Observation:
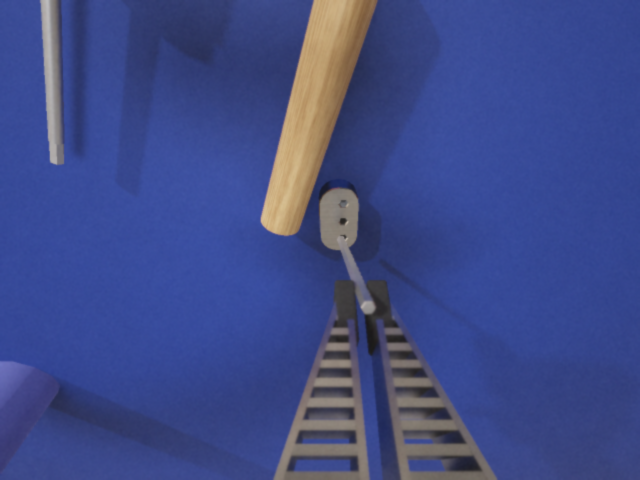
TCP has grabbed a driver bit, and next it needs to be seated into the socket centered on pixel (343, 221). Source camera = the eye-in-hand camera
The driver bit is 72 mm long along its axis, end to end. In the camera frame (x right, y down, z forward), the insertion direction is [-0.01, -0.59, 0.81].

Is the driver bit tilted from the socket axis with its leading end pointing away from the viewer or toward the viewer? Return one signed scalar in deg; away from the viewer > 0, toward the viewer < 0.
21.5
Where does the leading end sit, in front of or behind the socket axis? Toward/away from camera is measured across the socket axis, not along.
behind
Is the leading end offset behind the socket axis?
yes
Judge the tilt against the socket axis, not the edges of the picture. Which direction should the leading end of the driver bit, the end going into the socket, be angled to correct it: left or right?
right
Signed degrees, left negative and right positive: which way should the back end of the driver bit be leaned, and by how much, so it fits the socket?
-4.2°
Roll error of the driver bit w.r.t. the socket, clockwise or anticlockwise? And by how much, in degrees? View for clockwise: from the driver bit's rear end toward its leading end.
Can't tell exactly from this view: probably between 30.0° clockwise and 6.0° anticlockwise. A closer look or another angle would help.
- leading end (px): (340, 239)
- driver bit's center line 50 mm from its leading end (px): (355, 276)
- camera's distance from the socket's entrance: 14.8 cm
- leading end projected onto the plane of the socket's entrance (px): (339, 230)
